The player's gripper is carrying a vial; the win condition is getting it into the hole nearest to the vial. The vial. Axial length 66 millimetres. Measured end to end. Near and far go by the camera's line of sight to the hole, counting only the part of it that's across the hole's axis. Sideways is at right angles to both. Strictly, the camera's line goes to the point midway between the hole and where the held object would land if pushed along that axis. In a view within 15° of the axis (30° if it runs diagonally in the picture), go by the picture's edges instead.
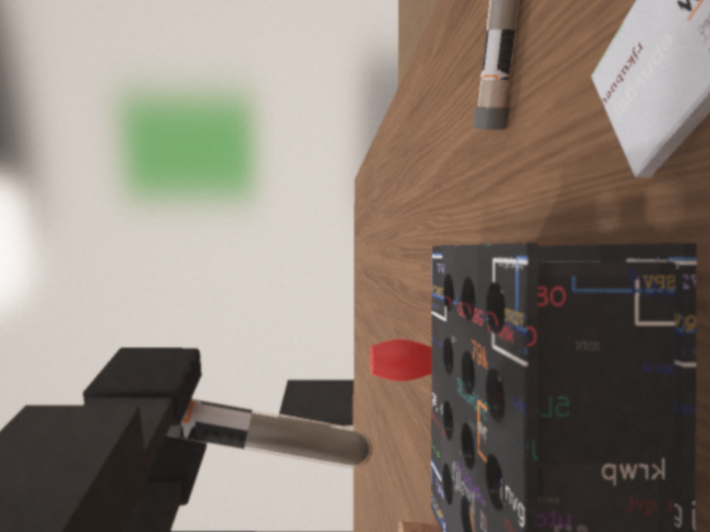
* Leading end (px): [371, 451]
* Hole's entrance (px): [467, 446]
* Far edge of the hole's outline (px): [461, 446]
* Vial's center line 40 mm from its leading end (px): [219, 424]
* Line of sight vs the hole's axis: 74°
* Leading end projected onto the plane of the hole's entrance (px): [464, 451]

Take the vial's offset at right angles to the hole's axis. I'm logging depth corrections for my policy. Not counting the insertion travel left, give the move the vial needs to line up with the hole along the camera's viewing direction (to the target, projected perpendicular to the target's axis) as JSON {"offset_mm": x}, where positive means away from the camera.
{"offset_mm": -3.7}

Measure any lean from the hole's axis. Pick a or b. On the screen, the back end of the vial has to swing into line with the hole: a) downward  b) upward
a

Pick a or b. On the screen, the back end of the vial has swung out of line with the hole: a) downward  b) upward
b

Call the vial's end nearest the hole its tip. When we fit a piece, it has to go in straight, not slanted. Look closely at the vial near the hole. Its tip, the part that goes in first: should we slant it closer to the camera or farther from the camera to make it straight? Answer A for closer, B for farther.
A

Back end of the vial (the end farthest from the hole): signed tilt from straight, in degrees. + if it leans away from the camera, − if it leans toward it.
-7°
